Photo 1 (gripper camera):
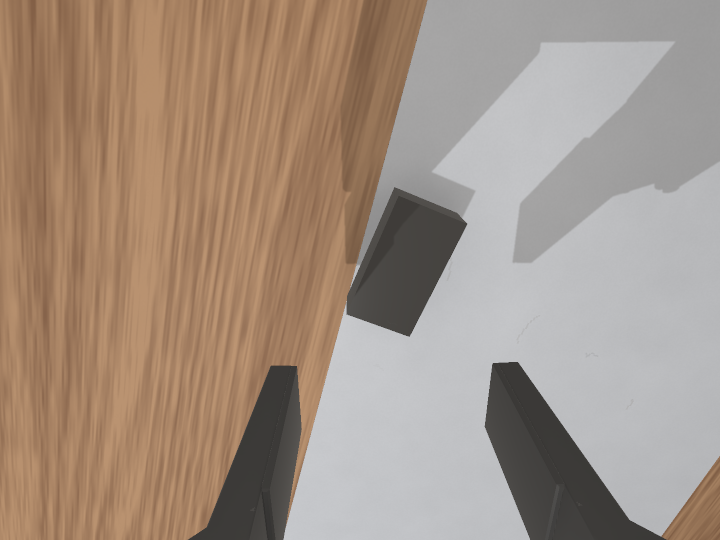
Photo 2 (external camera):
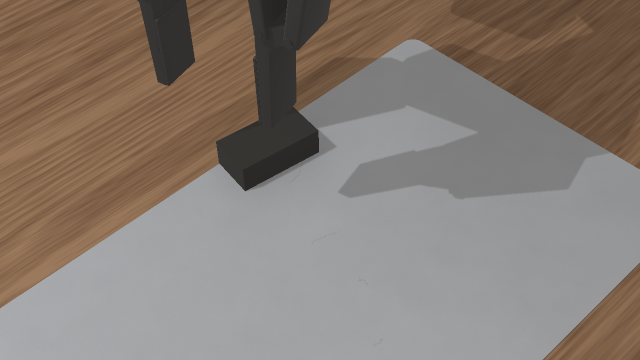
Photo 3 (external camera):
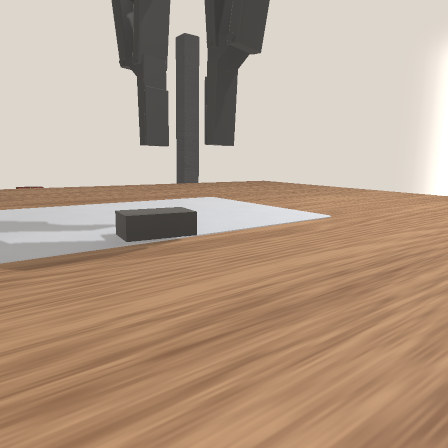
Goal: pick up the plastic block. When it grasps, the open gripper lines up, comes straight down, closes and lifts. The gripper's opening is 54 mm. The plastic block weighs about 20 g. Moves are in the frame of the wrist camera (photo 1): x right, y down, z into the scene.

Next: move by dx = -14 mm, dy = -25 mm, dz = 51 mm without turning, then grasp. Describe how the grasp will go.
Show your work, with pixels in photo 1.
Open fingertips: [283, 299] and [416, 298]
Their height above the table: 5 mm
Way in: a finger hits the plastic block at [422, 285].
Answer: A finger hits the plastic block on the way in.
